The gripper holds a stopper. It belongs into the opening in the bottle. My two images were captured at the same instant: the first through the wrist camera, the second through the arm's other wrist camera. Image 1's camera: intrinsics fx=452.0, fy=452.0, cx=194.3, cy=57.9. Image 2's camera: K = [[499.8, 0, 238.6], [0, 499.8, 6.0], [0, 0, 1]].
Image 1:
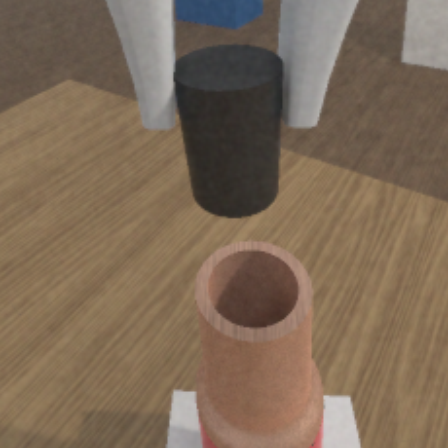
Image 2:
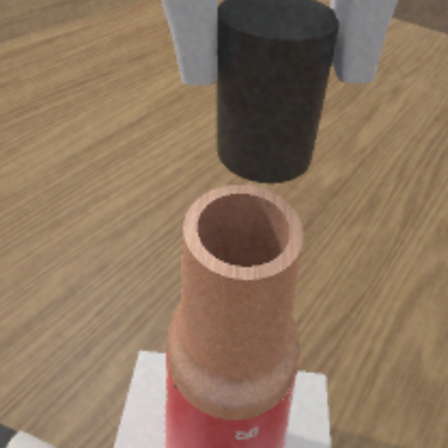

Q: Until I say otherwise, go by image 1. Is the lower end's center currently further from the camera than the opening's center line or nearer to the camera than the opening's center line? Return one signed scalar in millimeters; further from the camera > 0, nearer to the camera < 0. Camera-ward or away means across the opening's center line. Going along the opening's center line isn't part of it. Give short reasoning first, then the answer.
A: Image 1: lower end at (234,187), opening at (252,285)
Image 2: lower end at (264,150), opening at (243,227)
Let g be the gap along the axis, d the offset away from image 1's camera, and s the offset to the right in image 1
s ≈ -2.9 mm
In image 1 it looks 21.4 mm out along the axis: 0.64 g + 0.77 d + 0.01 s = 21.4
In image 2 it looks 15.8 mm out along the axis: 0.7 g - 0.71 d - 0.02 s = 15.8
Solving: g = 27.5 mm, d = 5.0 mm
Answer: 5.0

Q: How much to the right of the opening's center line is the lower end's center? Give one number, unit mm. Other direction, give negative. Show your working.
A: Lower end at (234,187), opening at (252,285)
Gap along the axis ≈ 27.6 mm
Pushed straight in, it lands at (240,269)
Its miss has a component of 11.1 px to the left
Scale that way ≈ 3.83 px/mm
Offset = 11.1 / 3.83 = 2.9 mm
Answer: -2.9

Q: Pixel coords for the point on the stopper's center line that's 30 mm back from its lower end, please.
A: (227,76)

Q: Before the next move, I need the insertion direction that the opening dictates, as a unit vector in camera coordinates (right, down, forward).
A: [0.09, 0.91, 0.39]

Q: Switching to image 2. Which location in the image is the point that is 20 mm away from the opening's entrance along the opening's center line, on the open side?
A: (249,162)

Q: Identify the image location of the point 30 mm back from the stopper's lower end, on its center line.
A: (276,25)

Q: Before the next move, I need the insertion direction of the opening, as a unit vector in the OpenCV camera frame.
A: [-0.07, 0.93, 0.37]

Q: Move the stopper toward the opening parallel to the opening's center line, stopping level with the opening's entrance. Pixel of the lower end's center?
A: (254,244)
